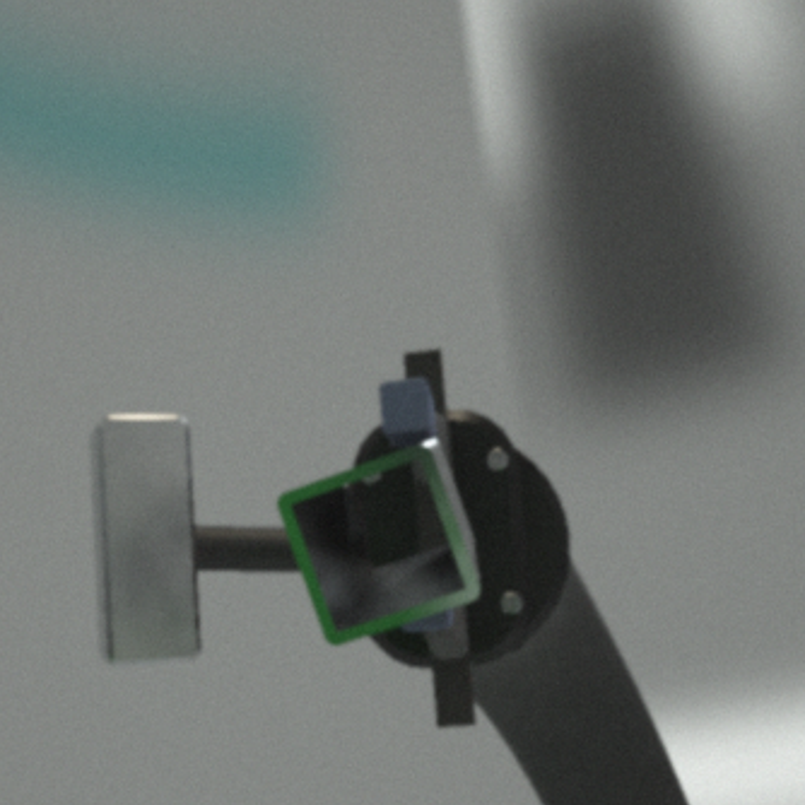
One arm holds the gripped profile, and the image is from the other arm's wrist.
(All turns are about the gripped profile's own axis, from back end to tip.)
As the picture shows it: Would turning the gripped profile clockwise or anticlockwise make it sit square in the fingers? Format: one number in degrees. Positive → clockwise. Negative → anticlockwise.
14
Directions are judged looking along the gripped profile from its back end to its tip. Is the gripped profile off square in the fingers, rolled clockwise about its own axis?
Yes
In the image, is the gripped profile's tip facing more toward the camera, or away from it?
Toward
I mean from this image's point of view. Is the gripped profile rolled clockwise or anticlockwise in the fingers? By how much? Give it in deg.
Anticlockwise, 14°
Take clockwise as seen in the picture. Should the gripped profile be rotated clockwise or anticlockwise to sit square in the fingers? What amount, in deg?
Clockwise, 14°
